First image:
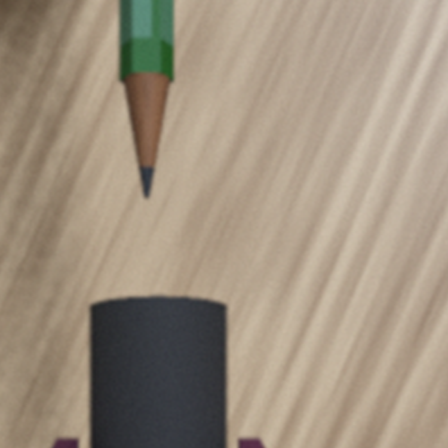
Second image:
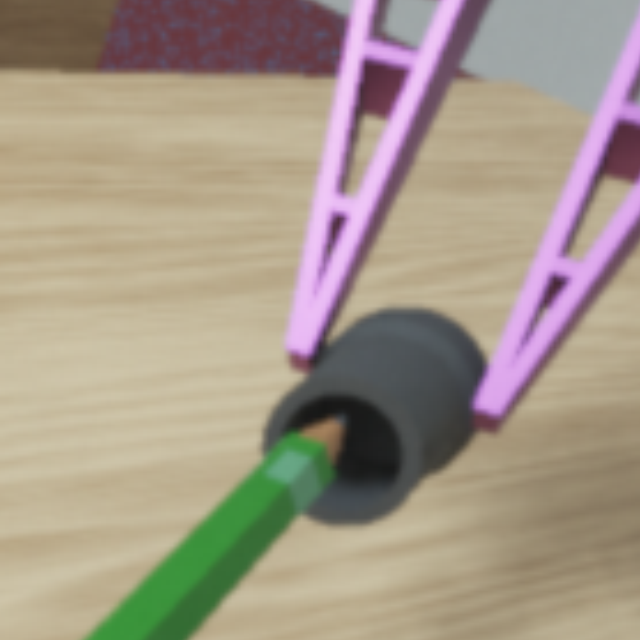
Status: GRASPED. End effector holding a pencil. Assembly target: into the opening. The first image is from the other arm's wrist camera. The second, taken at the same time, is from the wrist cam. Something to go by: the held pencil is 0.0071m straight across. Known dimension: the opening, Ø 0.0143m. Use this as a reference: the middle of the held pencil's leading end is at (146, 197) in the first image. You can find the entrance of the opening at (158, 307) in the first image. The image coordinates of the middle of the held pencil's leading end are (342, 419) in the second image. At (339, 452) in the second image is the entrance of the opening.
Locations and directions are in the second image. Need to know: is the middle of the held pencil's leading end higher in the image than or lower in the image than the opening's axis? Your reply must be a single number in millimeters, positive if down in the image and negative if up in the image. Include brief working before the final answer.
Leading end at (342, 419), opening at (339, 452)
Gap along the axis ≈ 12.8 mm
Pushed straight in, it lands at (373, 390)
Its miss has a component of 66.4 px up in the image
Scale that way ≈ 8.33 px/mm
Offset = 66.4 / 8.33 = 8.0 mm
=> -8.0
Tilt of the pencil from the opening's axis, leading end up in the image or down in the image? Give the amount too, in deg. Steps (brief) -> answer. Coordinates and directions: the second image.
Leading end at (342, 419)
50 mm back along its center line: (182, 590)
If it were straight, that would be at (187, 568)
The difference has a component of 23.1 px down in the image
At about 10.59 px/mm, that's 23.1 / 10.59 = 2.2 mm
Its back end leans asin(2.2 / 50) = 3° that way, so its leading end points up in the image
=> Up, 3°
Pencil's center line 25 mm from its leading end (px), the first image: (146, 9)
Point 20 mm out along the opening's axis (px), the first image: (158, 160)
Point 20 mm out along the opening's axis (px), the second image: (289, 503)
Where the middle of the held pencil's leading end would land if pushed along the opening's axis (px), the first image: (146, 296)
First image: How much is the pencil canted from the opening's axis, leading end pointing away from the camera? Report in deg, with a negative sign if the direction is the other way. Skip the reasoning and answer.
-3
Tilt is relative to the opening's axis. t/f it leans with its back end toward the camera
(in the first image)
false
